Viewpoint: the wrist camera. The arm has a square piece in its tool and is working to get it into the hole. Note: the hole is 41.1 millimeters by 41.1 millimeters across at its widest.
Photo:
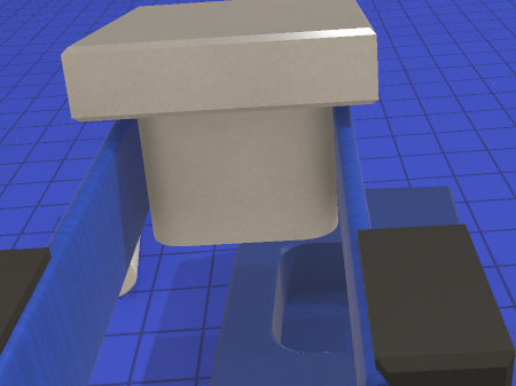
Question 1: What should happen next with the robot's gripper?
Swing the square piece's upper end 9° towards the camera, pivoting on its lower end. Turn it 3° clockwise, as seen from its upper end. Move the square piece 22.7 mm right and 14.0 mm away from the camera. Then slide it straight in.
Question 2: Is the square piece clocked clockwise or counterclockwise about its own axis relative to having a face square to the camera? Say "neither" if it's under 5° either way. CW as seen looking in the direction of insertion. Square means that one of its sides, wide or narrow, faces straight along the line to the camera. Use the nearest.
Clockwise
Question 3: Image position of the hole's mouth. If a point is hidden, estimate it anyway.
(354, 287)
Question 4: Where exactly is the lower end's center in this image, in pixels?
(250, 202)
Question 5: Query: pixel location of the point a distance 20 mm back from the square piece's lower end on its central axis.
(242, 112)
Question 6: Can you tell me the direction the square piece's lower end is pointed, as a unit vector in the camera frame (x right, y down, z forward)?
[0.07, 0.96, 0.29]
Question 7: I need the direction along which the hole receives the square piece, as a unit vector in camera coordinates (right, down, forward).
[0.07, 0.90, 0.43]
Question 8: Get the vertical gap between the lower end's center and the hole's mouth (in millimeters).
37.6
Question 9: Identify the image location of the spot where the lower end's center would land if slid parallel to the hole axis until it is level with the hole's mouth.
(266, 334)
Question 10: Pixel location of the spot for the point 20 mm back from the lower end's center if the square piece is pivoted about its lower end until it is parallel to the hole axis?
(240, 118)
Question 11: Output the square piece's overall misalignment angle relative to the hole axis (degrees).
9
